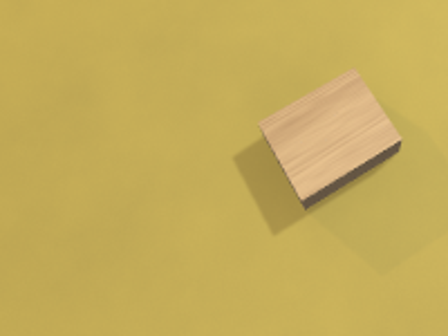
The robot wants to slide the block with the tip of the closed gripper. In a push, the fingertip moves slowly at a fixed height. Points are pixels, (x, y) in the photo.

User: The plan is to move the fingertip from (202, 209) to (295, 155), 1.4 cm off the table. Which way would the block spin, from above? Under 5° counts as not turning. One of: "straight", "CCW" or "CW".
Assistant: straight
